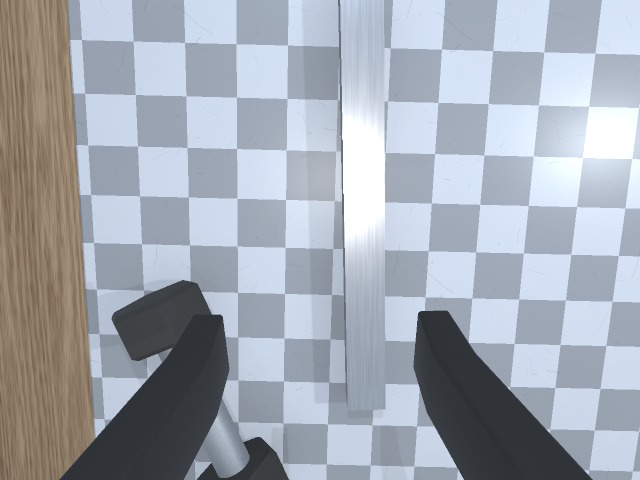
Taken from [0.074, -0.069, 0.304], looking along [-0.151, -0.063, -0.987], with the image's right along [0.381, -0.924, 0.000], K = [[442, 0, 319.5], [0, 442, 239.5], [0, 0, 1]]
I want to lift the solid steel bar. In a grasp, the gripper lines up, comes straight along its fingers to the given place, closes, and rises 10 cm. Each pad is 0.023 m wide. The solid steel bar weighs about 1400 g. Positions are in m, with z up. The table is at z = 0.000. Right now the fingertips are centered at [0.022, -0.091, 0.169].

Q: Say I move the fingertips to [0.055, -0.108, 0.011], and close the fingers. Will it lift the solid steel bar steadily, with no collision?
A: Yes.

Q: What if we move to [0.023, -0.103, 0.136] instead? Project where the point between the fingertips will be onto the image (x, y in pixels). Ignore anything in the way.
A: [349, 320]

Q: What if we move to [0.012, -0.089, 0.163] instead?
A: [304, 361]

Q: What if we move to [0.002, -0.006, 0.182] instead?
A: [23, 316]

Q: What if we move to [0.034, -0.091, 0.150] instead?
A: [333, 293]
